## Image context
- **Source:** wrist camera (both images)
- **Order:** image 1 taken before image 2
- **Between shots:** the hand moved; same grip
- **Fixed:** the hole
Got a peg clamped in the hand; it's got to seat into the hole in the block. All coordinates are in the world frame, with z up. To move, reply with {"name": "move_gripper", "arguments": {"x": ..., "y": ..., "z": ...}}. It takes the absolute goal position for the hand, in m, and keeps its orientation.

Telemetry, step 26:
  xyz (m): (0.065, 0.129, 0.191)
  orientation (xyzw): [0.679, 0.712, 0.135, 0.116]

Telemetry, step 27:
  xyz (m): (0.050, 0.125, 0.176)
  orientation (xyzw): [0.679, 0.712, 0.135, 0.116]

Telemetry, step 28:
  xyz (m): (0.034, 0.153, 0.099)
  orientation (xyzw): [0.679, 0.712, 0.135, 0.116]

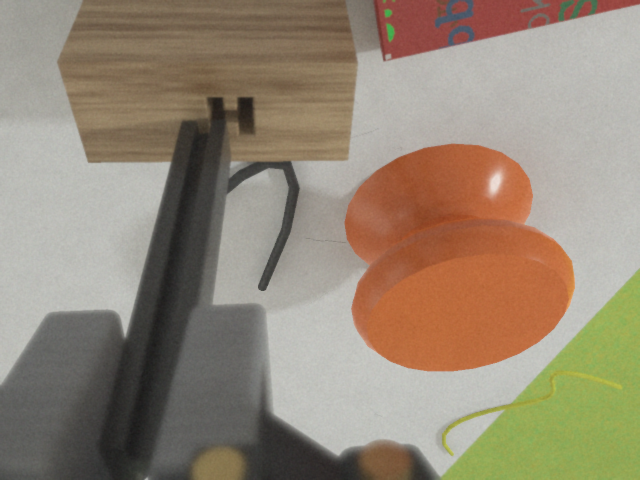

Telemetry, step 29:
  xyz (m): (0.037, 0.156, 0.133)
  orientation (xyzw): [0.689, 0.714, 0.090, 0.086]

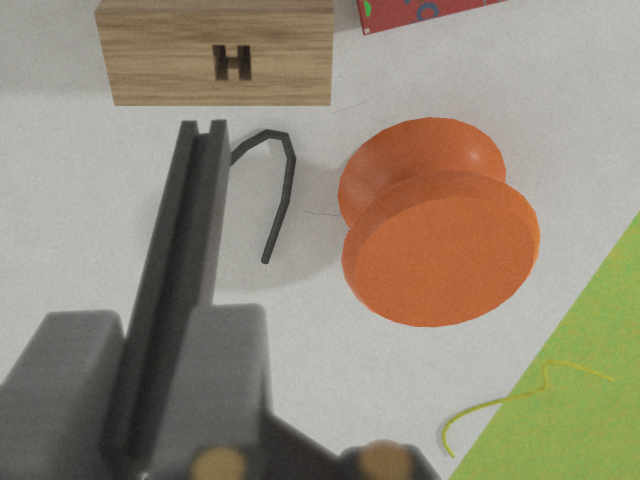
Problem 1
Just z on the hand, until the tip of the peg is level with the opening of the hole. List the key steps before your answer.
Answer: Now at (0.037, 0.156, 0.133)
Move by (0.000, 0.000, -0.036)
x: 0.037 + 0.000 = 0.037
y: 0.156 + 0.000 = 0.156
z: 0.133 - 0.036 = 0.097
So: {"name": "move_gripper", "arguments": {"x": 0.037, "y": 0.156, "z": 0.097}}
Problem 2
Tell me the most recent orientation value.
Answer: [0.689, 0.714, 0.090, 0.086]
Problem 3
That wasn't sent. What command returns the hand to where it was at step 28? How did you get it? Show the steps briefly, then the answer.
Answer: Now at (0.037, 0.156, 0.133)
Move by (-0.003, -0.003, -0.034)
x: 0.037 - 0.003 = 0.034
y: 0.156 - 0.003 = 0.153
z: 0.133 - 0.034 = 0.099
So: {"name": "move_gripper", "arguments": {"x": 0.034, "y": 0.153, "z": 0.099}}
